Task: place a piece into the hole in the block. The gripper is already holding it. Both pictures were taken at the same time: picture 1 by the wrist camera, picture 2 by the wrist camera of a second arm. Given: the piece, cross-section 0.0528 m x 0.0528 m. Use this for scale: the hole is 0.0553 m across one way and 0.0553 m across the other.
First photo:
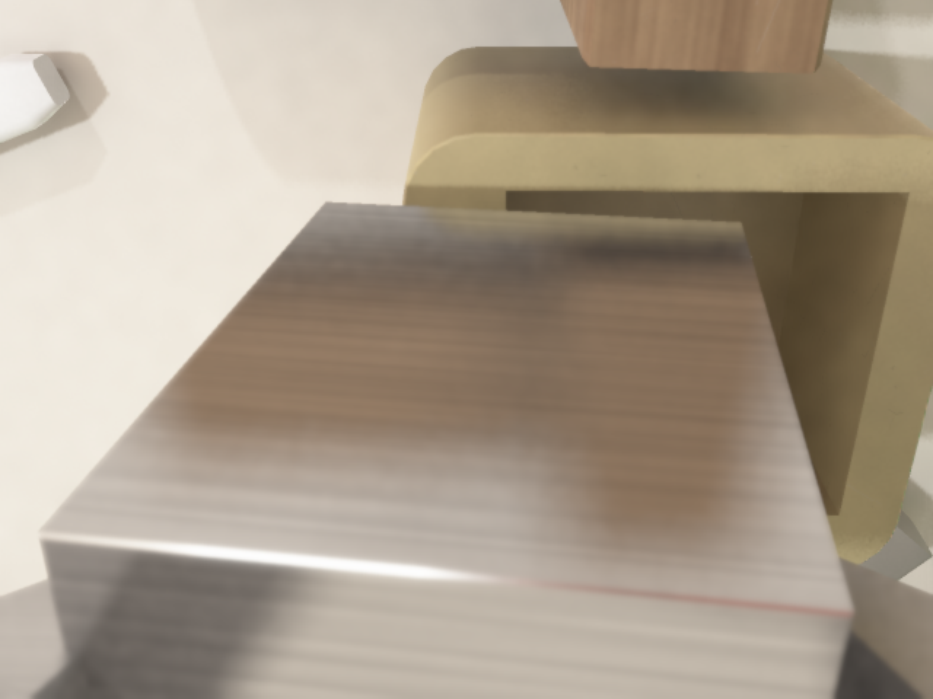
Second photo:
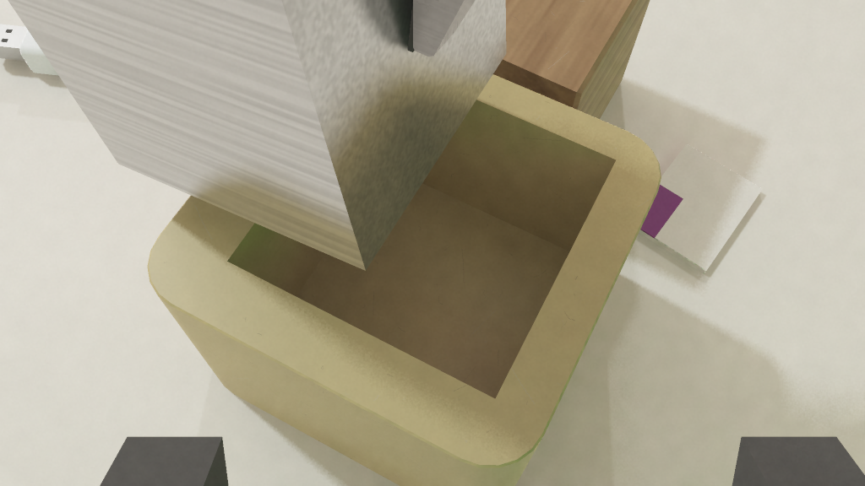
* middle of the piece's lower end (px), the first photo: (522, 393)
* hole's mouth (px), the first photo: (686, 366)
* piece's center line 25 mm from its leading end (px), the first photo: (501, 495)
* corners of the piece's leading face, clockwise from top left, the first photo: (326, 201), (741, 221), (696, 564), (346, 531)
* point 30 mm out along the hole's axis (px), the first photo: (729, 484)
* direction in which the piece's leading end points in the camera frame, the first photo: [0.15, -0.44, 0.89]
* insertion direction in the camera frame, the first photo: [0.01, -0.47, 0.88]
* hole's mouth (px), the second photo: (428, 208)
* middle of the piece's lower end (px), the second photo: (316, 108)
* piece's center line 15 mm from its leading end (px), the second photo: (298, 49)
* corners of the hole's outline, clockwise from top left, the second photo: (375, 56), (616, 160), (495, 398), (227, 261)
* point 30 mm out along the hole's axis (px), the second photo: (430, 116)
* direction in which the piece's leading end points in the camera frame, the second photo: [0.09, 0.53, 0.84]
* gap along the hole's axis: 13 mm
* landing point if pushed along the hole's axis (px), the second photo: (324, 146)
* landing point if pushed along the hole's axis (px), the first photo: (519, 350)

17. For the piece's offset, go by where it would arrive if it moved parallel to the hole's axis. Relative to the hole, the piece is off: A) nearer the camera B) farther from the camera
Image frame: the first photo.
A

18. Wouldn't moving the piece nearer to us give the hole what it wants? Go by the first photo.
No

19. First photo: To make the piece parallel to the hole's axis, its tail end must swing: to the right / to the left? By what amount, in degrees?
6.8 degrees right

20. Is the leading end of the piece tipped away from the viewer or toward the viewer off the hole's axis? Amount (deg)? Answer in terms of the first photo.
3.7 degrees away

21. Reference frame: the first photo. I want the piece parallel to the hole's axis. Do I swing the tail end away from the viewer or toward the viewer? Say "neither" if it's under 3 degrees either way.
away
